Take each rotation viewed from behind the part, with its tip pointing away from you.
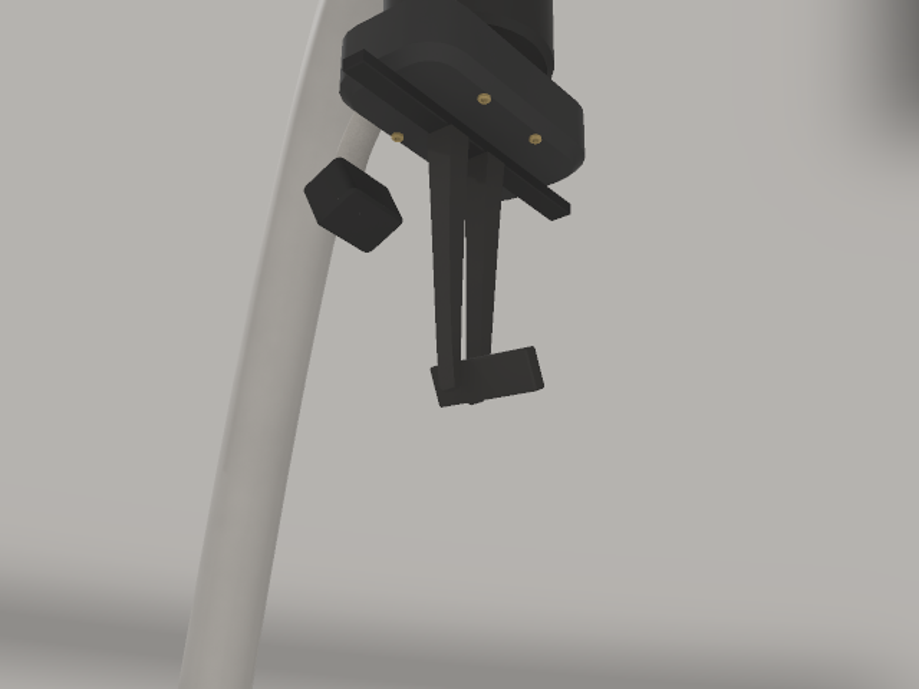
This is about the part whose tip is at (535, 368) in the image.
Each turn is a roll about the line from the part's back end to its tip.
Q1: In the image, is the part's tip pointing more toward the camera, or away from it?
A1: Toward

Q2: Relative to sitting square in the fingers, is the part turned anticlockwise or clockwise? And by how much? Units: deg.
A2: 31° clockwise

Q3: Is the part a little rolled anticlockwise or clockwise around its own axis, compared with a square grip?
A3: Clockwise
